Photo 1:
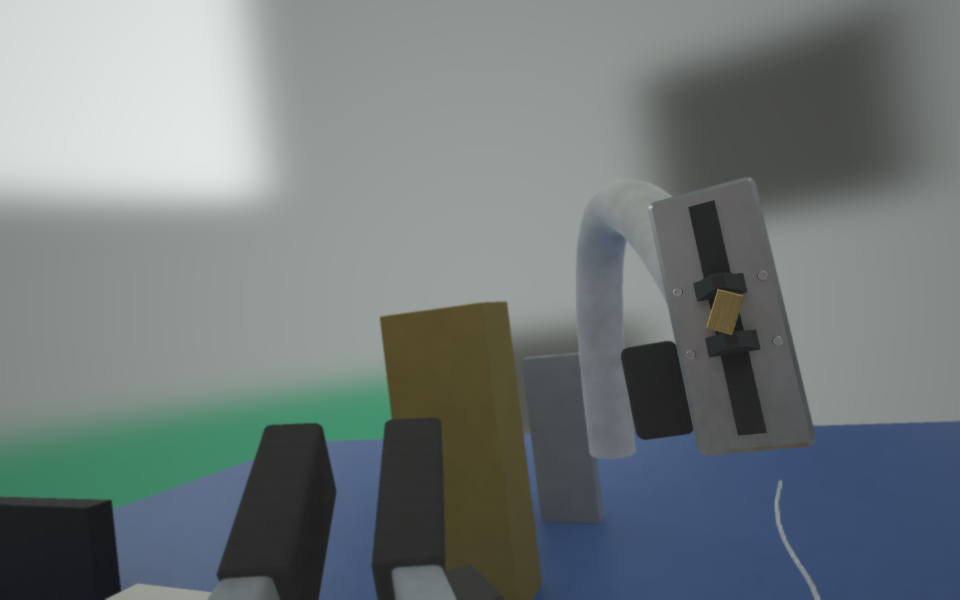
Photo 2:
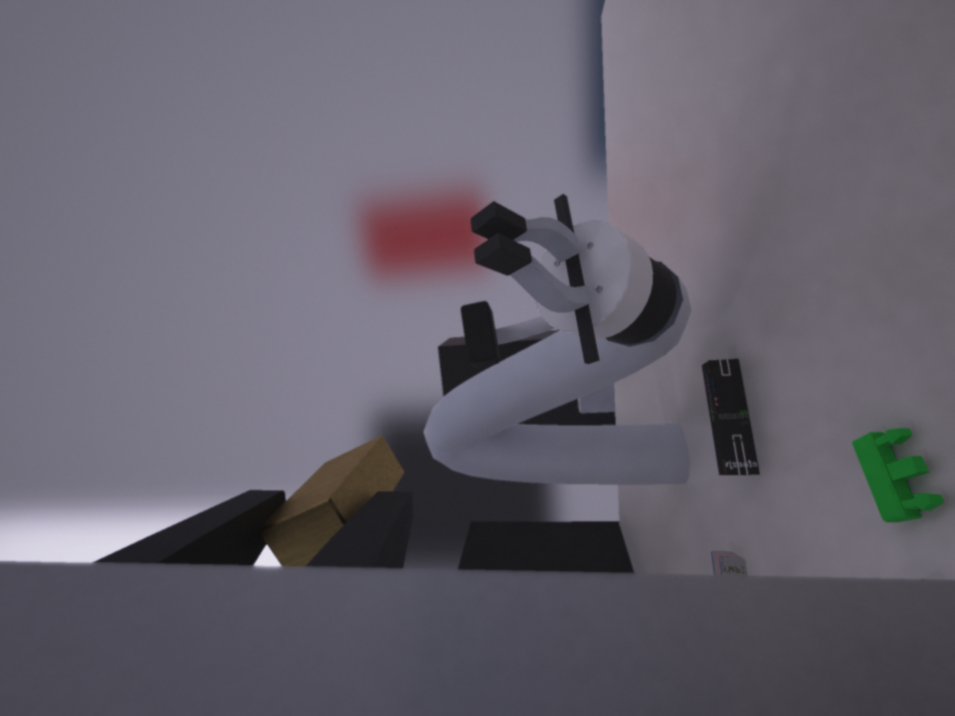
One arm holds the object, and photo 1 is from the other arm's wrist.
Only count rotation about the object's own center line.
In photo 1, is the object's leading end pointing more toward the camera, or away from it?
toward
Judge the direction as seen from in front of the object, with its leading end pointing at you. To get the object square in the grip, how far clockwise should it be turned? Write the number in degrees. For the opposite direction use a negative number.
-27
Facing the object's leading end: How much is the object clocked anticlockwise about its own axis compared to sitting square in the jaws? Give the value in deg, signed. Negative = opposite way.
-27
